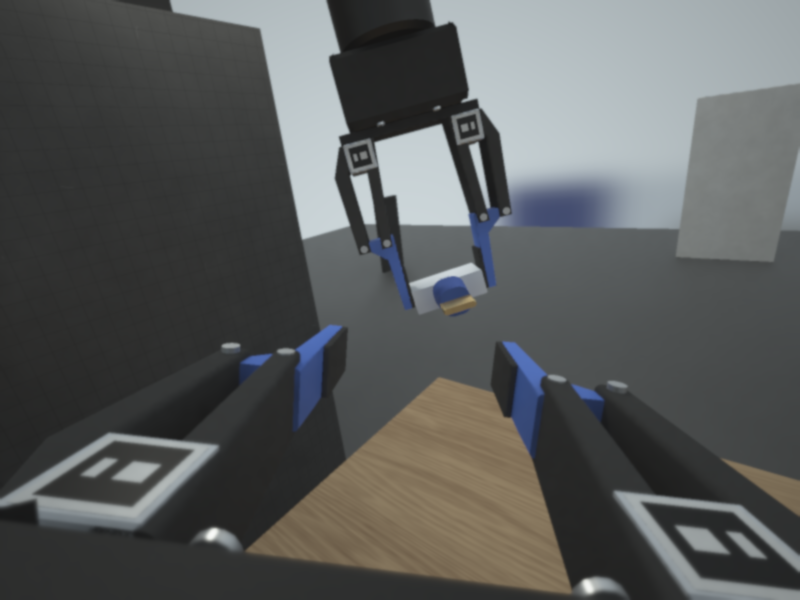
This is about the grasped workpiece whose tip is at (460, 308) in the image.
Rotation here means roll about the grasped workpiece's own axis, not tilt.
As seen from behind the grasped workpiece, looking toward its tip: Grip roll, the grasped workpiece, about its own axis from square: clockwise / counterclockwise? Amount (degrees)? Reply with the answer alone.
3° clockwise
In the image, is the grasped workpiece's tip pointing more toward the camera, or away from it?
toward
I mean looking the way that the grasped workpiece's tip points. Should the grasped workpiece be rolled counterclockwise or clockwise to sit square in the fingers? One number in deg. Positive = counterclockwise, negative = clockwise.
3
